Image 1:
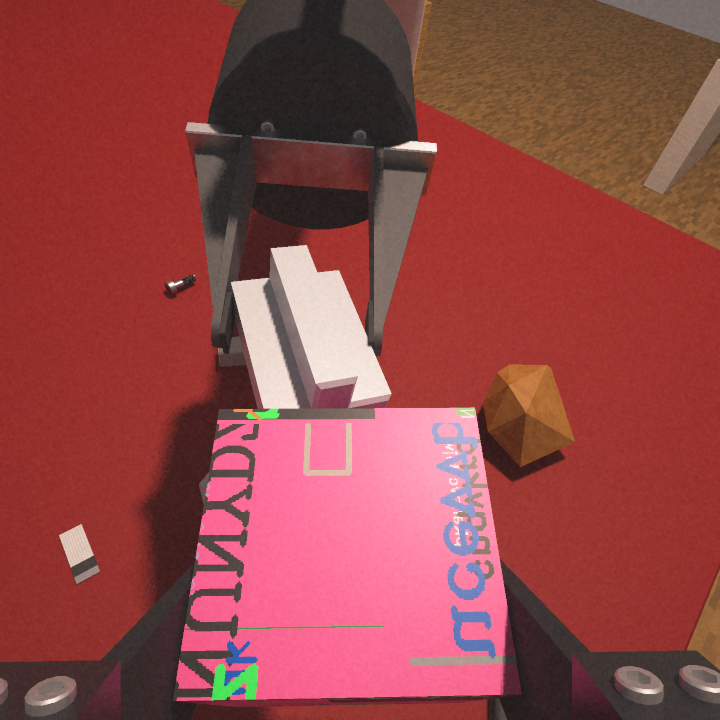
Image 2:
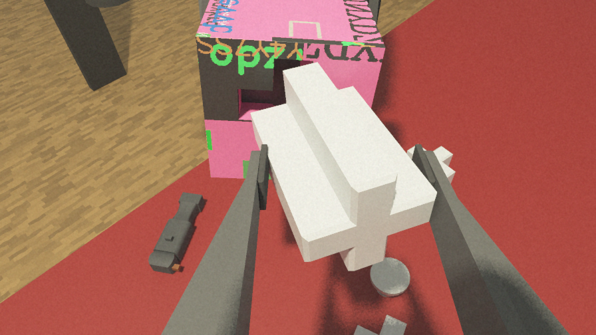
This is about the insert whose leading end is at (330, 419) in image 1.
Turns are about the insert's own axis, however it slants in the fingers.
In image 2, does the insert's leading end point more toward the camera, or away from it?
Away
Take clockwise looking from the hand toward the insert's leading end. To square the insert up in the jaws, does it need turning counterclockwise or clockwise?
Clockwise
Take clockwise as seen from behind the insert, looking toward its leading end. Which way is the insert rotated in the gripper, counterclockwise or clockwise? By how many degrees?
Counterclockwise, 4°
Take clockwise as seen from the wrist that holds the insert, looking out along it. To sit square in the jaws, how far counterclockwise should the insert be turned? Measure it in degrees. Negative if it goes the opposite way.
-4
